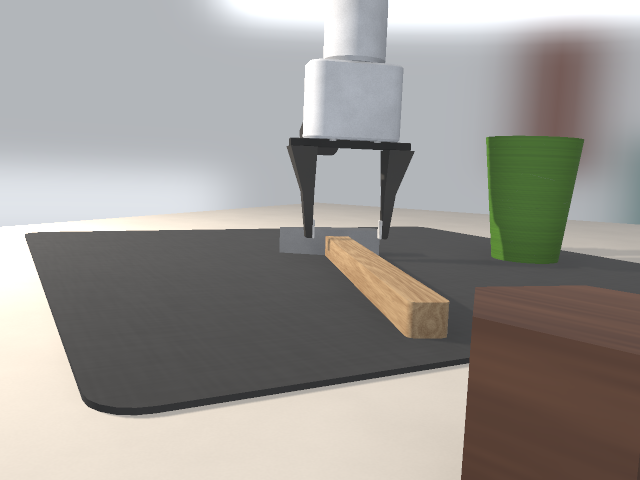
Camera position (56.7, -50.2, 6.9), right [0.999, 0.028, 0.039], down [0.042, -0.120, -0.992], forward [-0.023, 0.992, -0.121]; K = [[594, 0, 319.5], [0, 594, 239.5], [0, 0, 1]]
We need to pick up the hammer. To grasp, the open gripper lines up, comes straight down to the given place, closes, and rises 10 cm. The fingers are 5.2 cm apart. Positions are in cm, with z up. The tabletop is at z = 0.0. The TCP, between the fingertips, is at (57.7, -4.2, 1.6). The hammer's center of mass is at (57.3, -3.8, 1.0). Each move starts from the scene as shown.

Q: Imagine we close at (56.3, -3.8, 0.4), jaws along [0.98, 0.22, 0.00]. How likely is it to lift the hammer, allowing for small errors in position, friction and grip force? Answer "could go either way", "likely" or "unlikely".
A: likely

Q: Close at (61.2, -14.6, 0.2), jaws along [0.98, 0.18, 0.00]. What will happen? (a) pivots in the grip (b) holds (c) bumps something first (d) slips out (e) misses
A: c

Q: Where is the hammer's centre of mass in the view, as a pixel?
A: (341, 244)

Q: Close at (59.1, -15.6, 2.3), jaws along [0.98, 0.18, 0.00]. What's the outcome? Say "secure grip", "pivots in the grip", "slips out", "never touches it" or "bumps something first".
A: never touches it

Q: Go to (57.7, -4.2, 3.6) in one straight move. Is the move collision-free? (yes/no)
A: yes

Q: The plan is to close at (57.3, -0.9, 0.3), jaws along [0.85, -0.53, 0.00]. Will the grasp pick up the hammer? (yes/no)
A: no

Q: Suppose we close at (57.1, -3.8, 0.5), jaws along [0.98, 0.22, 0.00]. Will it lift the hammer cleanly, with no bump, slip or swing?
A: Yes

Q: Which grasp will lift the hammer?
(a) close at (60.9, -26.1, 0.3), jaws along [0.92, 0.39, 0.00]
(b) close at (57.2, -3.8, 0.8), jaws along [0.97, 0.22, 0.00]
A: (b)

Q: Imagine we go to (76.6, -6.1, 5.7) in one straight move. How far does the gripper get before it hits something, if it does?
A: About 8.5 cm
